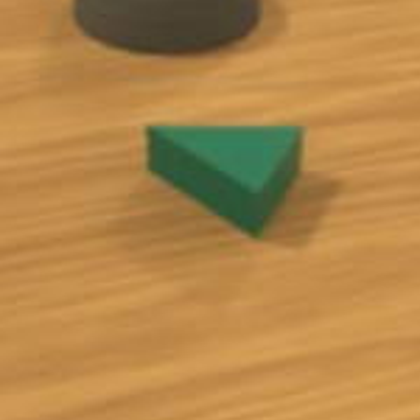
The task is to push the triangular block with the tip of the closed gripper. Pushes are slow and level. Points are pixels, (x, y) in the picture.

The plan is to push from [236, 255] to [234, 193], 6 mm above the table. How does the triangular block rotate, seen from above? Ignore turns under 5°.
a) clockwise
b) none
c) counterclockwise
c
